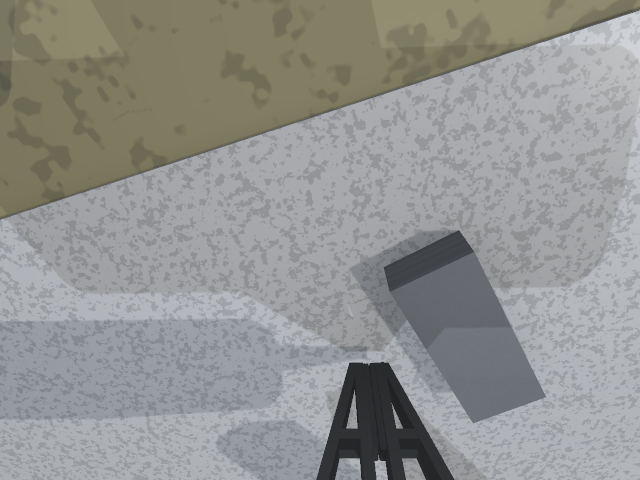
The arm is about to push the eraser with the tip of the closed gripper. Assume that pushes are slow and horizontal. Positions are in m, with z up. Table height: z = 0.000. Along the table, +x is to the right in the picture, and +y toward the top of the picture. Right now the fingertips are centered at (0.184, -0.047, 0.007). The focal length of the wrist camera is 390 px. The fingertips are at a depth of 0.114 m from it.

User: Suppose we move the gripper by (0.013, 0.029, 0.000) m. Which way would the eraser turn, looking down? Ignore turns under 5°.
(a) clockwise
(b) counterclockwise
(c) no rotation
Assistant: a

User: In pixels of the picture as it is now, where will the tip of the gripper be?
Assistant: (424, 284)

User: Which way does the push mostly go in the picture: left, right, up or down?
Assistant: up

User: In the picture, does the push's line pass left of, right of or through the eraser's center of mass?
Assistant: Left of it
